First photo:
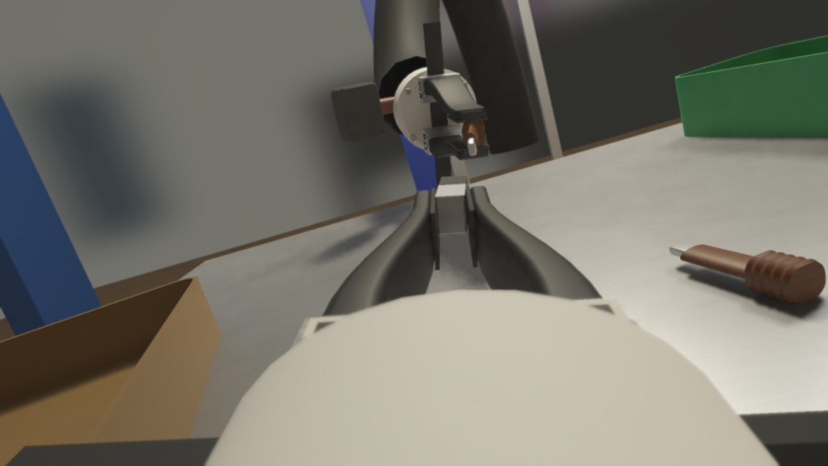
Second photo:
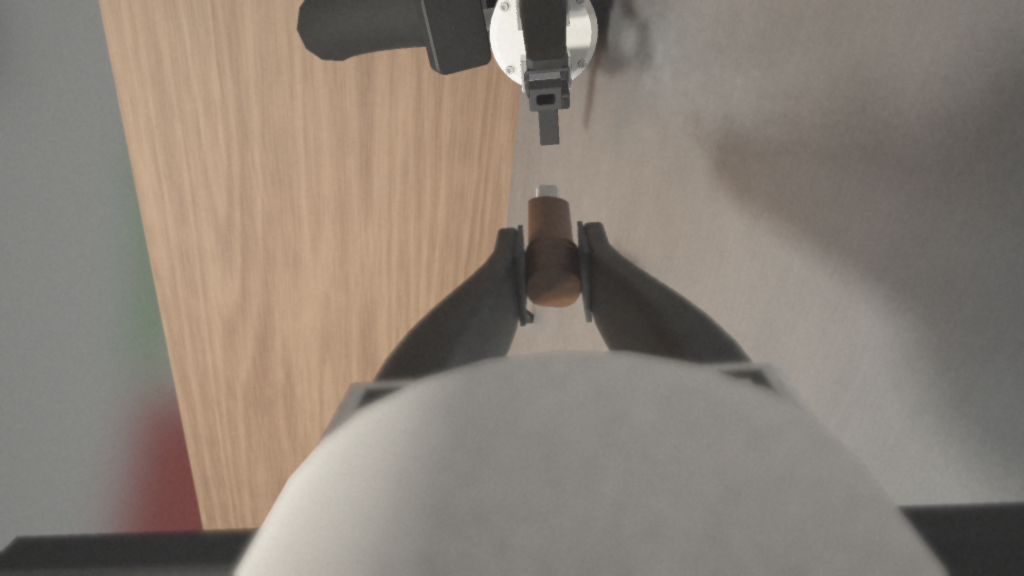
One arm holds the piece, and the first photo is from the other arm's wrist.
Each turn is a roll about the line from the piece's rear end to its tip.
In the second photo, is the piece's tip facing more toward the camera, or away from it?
Away
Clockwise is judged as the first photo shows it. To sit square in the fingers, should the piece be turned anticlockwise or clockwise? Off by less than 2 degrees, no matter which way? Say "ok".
Clockwise
